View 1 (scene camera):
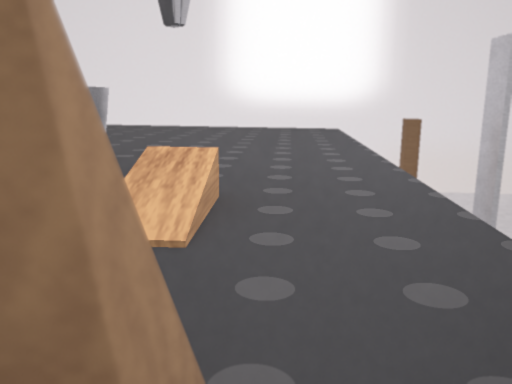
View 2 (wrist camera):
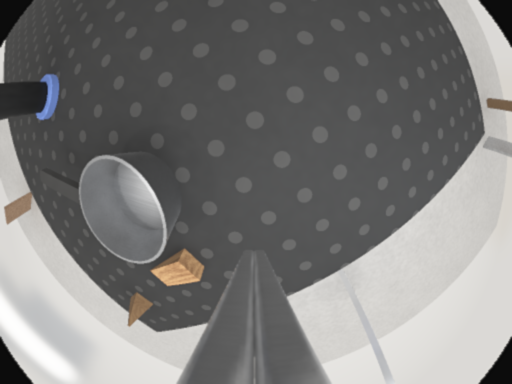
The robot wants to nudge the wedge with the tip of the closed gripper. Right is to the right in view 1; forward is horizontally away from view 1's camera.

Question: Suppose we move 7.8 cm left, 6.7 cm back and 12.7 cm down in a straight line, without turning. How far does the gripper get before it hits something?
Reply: About 12.0 cm
